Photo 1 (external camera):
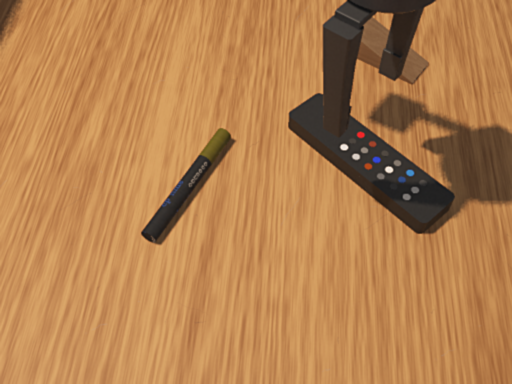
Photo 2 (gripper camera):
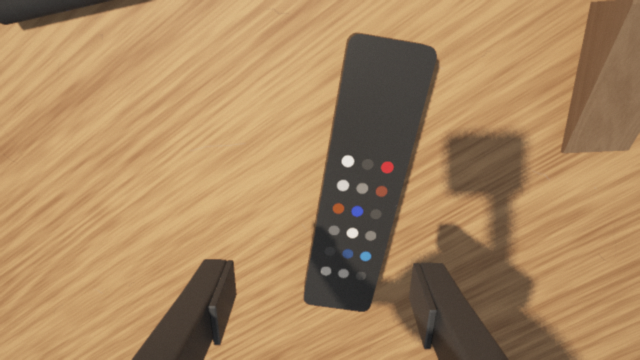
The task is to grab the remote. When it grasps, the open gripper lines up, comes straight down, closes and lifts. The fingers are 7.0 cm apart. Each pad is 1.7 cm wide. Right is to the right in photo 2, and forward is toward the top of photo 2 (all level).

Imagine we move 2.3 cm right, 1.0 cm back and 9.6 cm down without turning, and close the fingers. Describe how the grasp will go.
It's held firmly, and lifts cleanly.

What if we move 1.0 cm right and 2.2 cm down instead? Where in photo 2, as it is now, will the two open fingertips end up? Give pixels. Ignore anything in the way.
(268, 247) and (423, 249)

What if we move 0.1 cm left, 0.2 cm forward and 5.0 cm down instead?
(253, 214) and (388, 216)

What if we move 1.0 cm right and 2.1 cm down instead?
(268, 248) and (423, 250)

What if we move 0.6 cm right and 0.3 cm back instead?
(250, 283) and (424, 286)
